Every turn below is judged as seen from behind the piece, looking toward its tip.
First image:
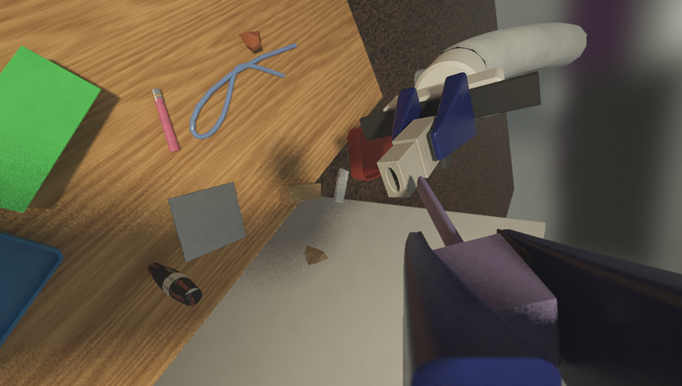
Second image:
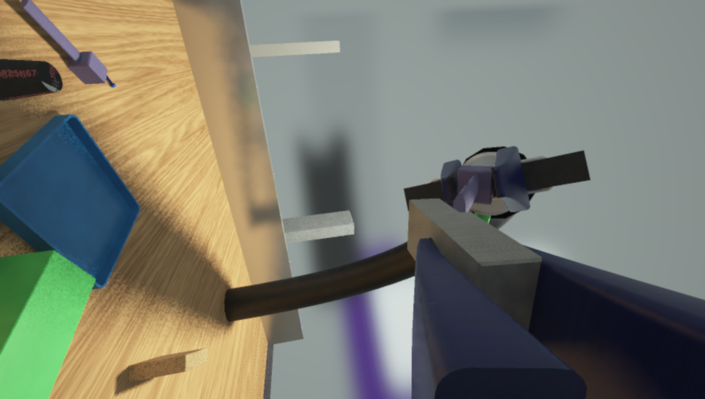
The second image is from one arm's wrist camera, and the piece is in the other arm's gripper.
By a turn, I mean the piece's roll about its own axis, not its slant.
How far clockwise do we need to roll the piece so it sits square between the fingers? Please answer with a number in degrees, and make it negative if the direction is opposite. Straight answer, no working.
16
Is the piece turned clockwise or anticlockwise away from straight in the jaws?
anticlockwise
